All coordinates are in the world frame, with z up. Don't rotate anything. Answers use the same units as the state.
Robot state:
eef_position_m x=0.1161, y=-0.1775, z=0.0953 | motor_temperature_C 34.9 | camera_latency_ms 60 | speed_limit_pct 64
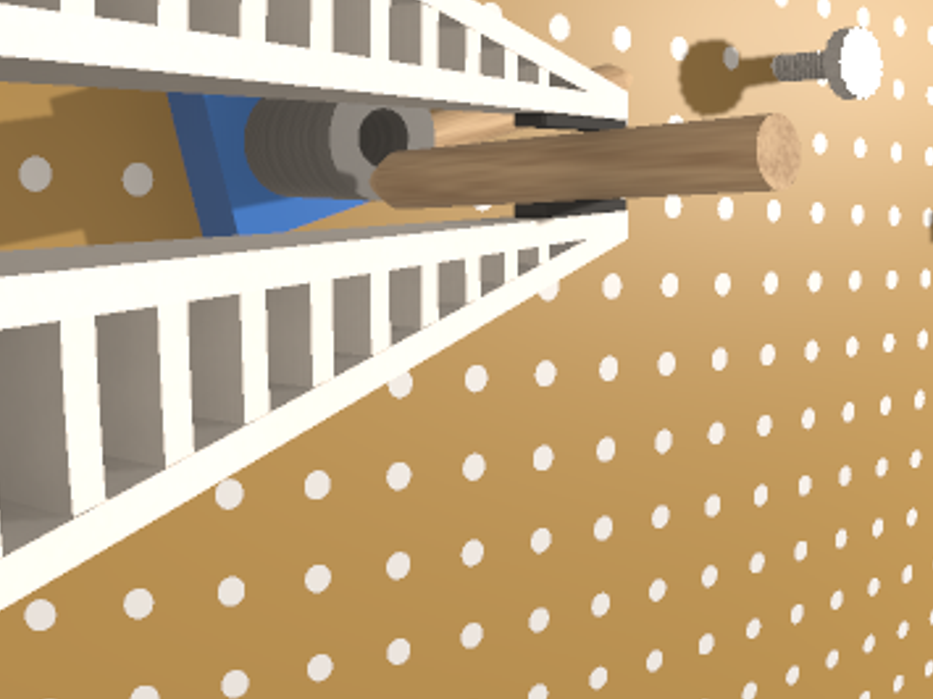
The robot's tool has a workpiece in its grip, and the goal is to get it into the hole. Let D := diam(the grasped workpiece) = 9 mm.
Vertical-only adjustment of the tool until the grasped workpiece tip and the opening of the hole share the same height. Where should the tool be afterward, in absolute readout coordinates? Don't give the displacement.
x=0.1161, y=-0.1775, z=0.0922
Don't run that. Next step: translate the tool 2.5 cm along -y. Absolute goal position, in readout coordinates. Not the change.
x=0.1161, y=-0.2025, z=0.0953
